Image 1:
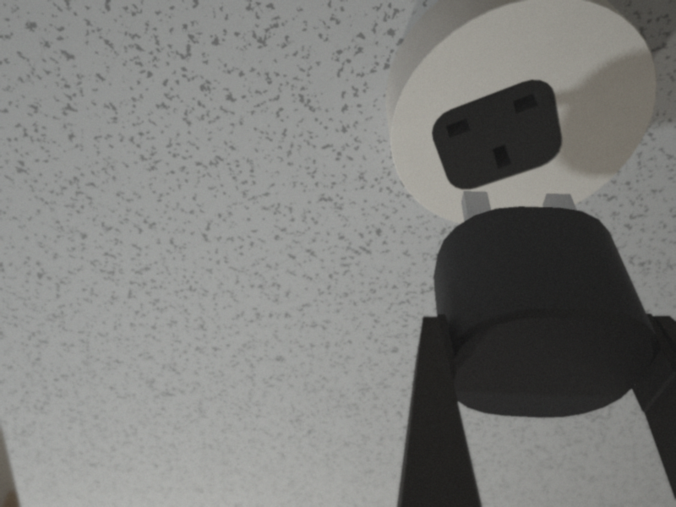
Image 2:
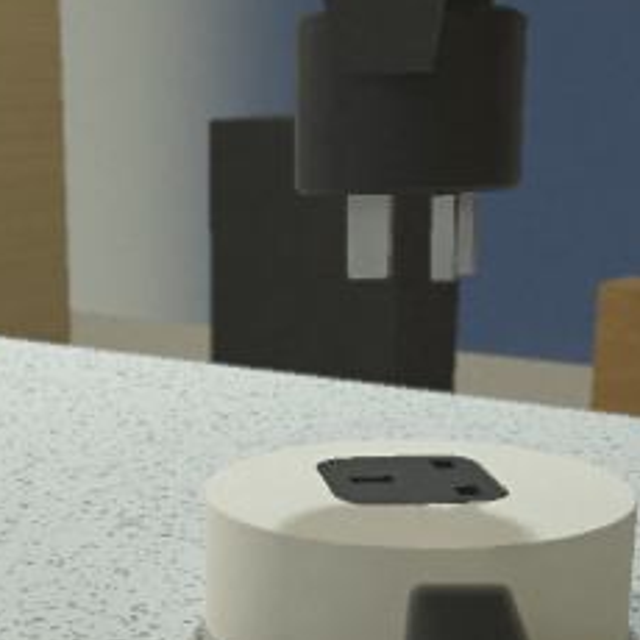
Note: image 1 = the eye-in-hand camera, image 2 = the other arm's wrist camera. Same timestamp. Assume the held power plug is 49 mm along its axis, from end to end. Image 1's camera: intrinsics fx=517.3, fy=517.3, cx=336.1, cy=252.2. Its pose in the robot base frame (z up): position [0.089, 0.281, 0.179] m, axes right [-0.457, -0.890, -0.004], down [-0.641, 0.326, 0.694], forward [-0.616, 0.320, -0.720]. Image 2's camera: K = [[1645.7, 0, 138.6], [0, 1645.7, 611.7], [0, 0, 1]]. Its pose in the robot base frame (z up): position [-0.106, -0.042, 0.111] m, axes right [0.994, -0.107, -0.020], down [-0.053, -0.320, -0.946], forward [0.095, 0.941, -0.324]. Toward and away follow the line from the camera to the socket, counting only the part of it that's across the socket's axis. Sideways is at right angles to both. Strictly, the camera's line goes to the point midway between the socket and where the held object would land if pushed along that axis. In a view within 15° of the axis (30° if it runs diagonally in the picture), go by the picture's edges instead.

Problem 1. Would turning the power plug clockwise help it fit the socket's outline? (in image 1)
No.
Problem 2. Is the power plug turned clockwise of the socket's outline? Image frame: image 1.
Yes.
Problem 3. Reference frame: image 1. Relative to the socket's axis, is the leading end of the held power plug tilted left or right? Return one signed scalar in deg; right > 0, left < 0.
+3.6
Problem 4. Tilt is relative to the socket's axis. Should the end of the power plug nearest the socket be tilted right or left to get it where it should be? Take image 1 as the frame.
left
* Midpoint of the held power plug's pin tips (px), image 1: [506, 223]
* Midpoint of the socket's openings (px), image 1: [497, 139]
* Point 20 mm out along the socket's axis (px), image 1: [511, 174]
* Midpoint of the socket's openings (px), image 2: [409, 478]
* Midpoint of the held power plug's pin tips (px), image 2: [406, 277]
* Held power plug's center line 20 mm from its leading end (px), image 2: [408, 172]
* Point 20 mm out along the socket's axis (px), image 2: [412, 380]
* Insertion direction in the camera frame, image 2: [0.02, 0.95, 0.32]
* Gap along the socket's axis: 39.6 mm
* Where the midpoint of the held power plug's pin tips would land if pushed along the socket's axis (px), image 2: [400, 471]
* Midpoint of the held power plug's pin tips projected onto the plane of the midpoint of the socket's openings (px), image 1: [479, 147]
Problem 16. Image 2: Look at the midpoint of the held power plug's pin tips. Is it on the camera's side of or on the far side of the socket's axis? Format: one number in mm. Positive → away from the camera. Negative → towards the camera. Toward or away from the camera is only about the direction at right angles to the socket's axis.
+5.9
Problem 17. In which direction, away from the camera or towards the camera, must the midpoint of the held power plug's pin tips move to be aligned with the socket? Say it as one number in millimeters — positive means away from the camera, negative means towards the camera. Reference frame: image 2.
-5.9
